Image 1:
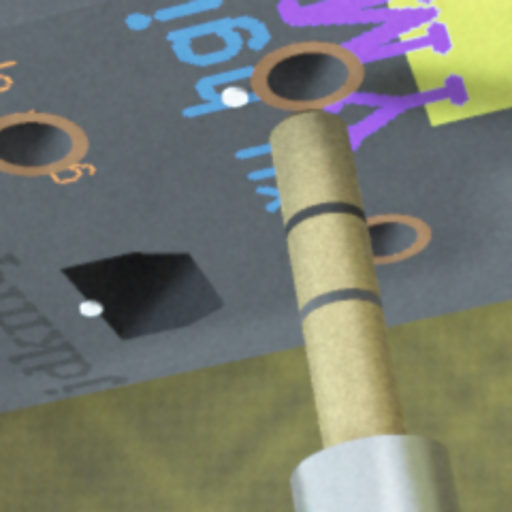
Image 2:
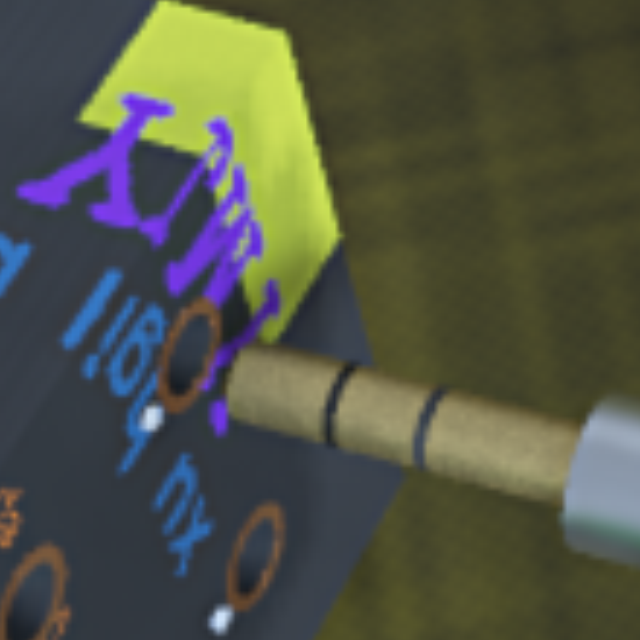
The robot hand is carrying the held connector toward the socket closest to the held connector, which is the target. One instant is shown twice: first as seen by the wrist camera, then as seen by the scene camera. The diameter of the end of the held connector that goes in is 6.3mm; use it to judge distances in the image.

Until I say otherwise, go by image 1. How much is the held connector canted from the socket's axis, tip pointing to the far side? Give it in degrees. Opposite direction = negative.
0.4
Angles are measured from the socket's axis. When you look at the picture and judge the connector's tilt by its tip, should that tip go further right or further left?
The tip should go further right.
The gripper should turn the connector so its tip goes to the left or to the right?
So the tip goes to the right.
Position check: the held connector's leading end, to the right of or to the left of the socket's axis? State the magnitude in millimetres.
Left, 0.5 mm
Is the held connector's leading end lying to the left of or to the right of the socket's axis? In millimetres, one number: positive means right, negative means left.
-0.5
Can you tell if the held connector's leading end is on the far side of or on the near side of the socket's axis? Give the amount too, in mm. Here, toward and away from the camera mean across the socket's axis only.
Far side, 0.1 mm
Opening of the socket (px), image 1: [307, 76]
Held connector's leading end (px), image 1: [307, 125]
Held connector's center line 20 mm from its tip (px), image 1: [348, 349]
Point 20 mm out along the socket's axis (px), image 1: [339, 299]
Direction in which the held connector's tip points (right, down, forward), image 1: [-0.18, -0.94, 0.29]
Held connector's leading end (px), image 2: [235, 375]
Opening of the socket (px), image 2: [189, 354]
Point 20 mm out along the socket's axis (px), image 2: [421, 424]
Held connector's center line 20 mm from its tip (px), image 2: [473, 438]
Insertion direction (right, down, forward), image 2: [-0.94, -0.22, 0.26]
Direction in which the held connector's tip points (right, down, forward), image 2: [-0.95, -0.20, 0.24]
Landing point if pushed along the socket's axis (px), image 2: [185, 360]
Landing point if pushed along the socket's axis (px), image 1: [301, 78]
